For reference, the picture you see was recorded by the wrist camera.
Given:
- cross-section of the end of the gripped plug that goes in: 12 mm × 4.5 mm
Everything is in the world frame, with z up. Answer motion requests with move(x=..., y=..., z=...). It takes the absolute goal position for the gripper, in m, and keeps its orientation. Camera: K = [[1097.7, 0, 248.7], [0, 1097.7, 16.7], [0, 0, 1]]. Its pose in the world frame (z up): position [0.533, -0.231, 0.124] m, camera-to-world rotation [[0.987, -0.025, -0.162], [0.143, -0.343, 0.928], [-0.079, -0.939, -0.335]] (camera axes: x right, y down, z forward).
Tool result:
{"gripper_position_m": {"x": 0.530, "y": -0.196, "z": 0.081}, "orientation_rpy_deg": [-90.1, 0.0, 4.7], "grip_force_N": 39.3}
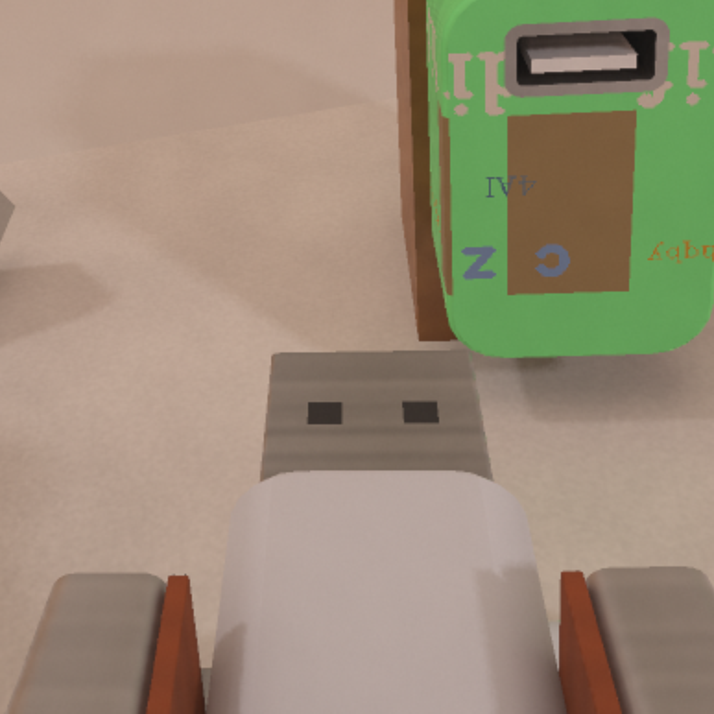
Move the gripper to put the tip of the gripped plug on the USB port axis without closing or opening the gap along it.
move(x=0.551, y=-0.194, z=0.085)
